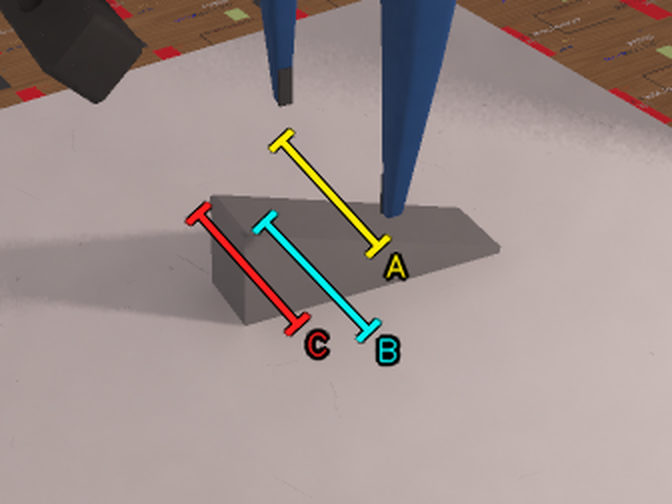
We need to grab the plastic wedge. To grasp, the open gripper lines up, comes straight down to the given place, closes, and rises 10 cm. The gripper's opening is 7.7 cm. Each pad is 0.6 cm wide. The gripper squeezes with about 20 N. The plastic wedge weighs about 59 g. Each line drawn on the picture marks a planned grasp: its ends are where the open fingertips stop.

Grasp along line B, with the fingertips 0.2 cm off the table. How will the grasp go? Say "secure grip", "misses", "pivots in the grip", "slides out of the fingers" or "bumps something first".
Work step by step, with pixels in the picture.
Open fingertips: [264, 222] and [368, 330]
Way in: clear.
The fingers overlap it by 2.6 cm from their tips.
Width at the pads: 2.9 cm
Once gripped, the pads press on it head-on.
Weight: about 59 g
Center of mass: [321, 248], 0.3 cm horizontally from the middle of where it's gripped
The pads can hold that.
Answer: secure grip
